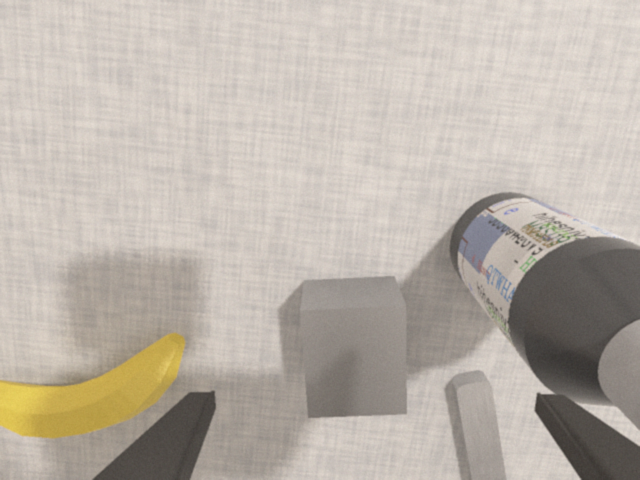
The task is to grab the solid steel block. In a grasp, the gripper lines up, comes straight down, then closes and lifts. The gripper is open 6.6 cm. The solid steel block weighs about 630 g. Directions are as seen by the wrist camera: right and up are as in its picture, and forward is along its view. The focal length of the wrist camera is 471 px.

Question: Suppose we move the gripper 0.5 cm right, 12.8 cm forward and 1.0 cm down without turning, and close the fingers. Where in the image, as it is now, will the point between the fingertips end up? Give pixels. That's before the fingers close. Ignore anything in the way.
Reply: (354, 329)

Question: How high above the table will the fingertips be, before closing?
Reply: 1.0 cm

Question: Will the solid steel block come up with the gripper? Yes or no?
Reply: Yes

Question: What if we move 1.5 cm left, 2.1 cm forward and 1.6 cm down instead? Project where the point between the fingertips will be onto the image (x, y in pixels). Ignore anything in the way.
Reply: (307, 434)

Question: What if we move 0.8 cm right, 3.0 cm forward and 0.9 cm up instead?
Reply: (389, 330)
